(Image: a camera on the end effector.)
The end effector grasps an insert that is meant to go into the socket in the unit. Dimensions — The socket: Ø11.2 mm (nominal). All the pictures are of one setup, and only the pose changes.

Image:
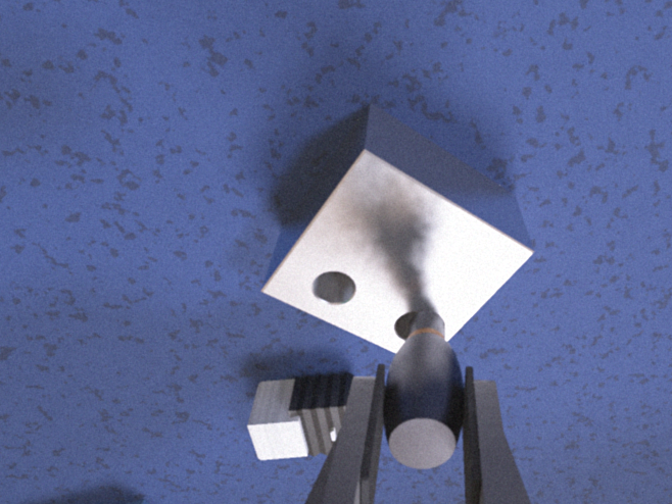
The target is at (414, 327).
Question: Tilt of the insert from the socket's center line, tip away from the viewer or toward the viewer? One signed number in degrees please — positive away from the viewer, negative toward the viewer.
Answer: 8.9

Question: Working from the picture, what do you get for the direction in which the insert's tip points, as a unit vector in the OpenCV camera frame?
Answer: [-0.02, -0.38, 0.92]

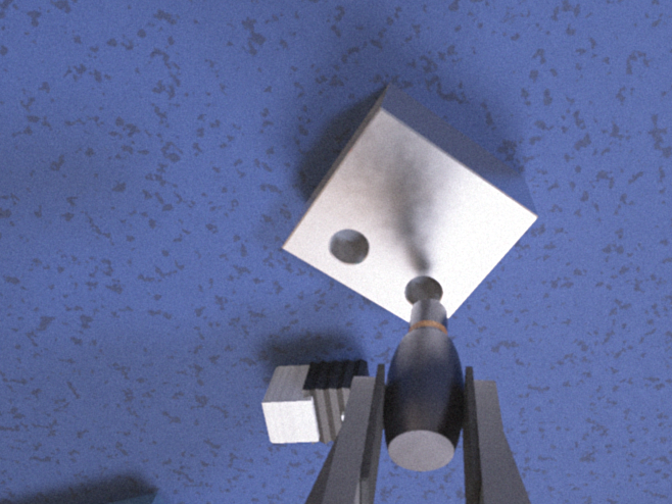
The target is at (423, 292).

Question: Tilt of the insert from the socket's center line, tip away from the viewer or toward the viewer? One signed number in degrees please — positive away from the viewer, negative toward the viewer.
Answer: -7.6

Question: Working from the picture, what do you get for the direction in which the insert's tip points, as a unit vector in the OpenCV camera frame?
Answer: [0.00, -0.53, 0.85]

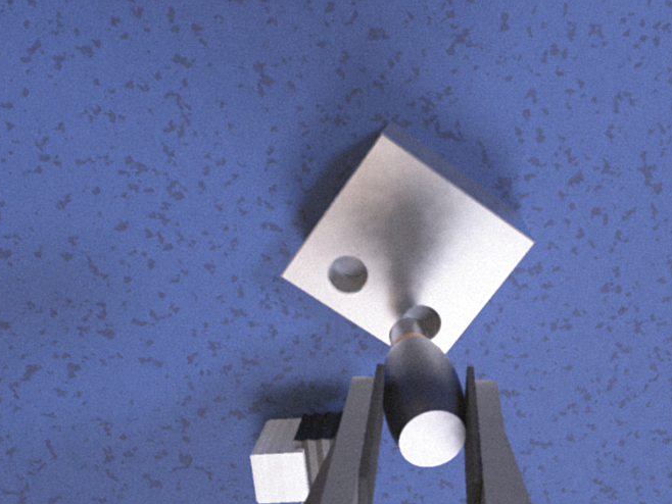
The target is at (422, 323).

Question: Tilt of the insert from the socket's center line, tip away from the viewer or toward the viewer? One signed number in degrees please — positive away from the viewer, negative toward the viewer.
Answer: -3.0

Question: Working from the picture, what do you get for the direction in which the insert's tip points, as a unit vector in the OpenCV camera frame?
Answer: [-0.21, -0.31, 0.93]

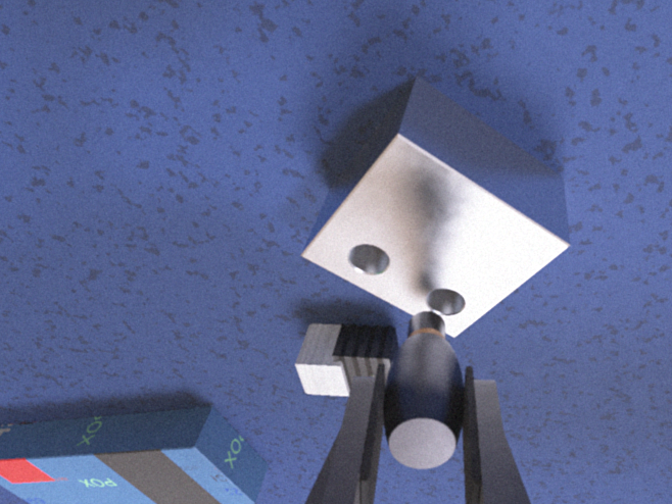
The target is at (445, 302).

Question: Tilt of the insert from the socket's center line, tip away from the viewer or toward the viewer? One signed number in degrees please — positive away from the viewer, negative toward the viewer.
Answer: 17.0

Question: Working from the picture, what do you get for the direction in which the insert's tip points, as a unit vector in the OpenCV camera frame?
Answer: [-0.02, -0.38, 0.92]

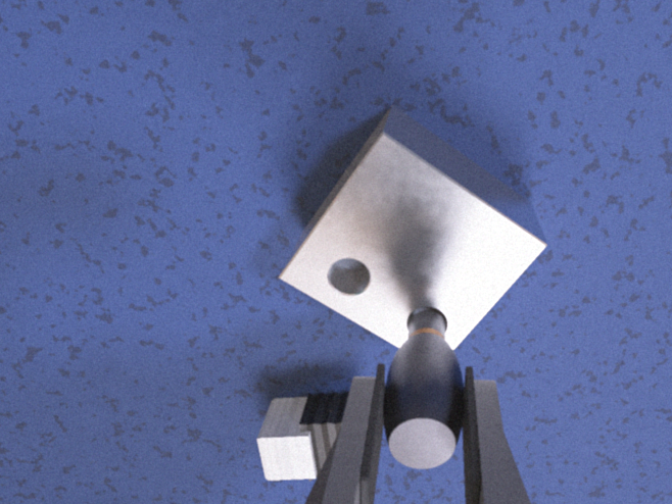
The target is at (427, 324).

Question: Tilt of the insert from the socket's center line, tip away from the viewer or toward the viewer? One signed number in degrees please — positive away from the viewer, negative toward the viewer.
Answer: 0.0

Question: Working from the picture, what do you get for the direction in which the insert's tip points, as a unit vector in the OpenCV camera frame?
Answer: [-0.02, -0.38, 0.92]

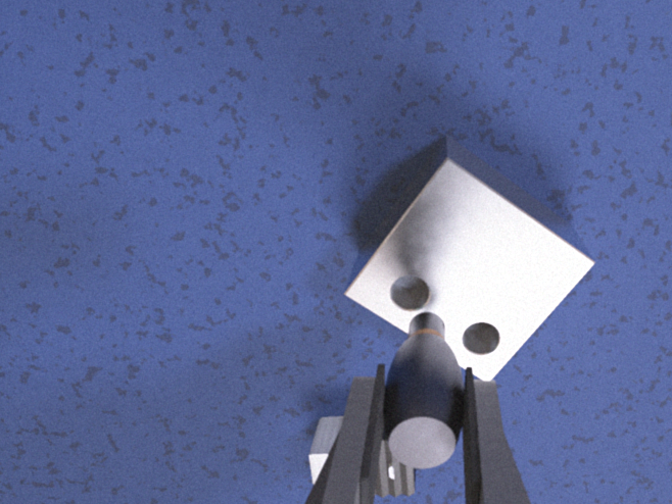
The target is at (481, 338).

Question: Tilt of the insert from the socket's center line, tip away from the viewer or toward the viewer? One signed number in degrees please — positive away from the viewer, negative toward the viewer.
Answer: -2.9

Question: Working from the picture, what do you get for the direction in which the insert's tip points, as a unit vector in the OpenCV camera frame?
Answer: [-0.03, -0.37, 0.93]

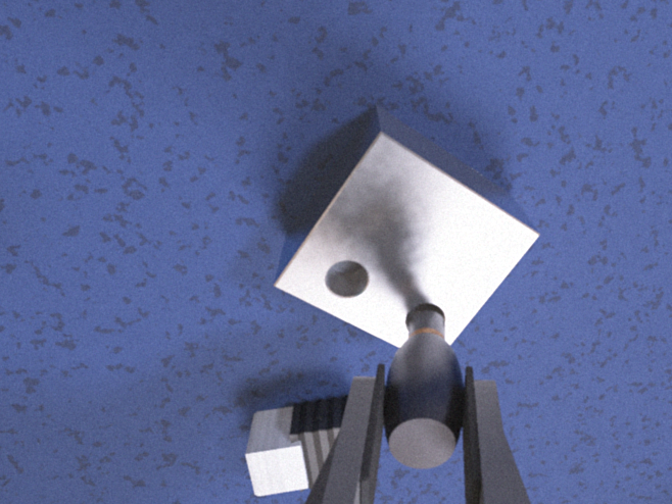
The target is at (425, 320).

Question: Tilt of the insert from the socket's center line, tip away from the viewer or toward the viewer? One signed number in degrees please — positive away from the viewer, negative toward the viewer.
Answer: 1.6

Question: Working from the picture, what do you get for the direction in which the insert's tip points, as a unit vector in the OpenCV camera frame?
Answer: [-0.02, -0.38, 0.92]

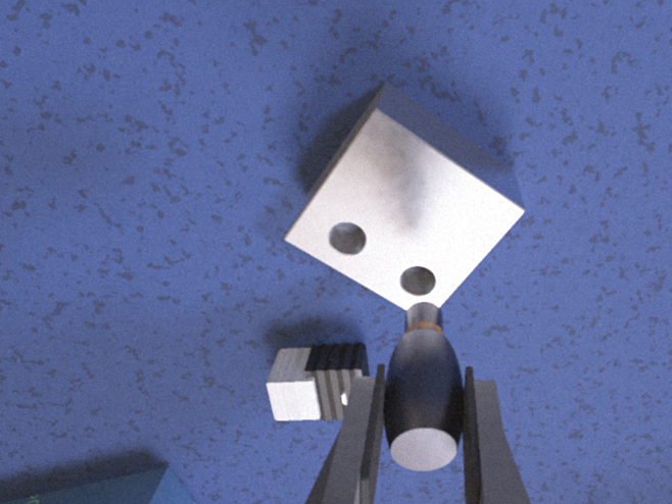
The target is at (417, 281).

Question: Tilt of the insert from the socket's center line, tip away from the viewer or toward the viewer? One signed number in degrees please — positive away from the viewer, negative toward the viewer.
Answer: -3.6

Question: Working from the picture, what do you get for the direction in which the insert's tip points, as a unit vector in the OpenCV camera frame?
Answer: [-0.05, -0.50, 0.86]
